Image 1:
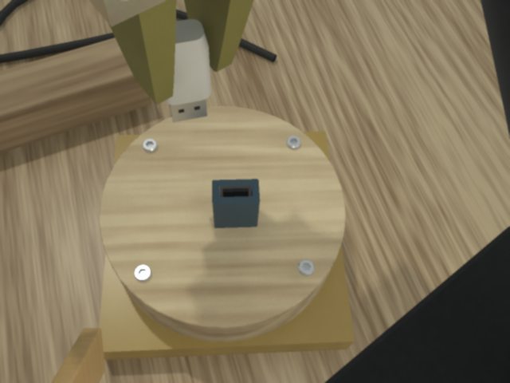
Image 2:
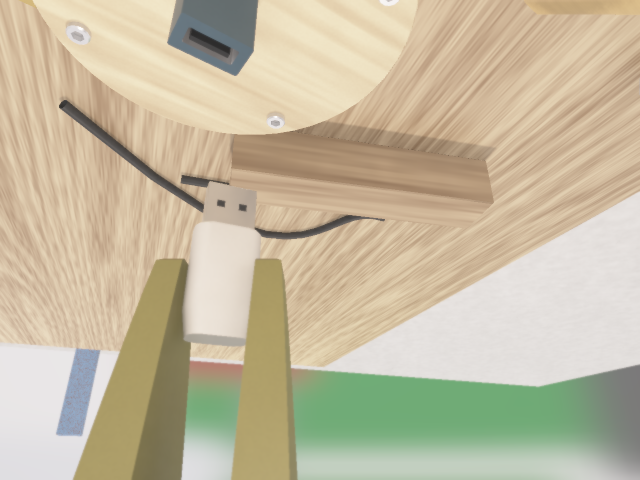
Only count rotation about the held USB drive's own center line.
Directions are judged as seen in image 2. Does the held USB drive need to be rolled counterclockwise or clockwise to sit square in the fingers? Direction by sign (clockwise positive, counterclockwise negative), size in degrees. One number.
-23
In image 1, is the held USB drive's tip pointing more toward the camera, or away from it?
away
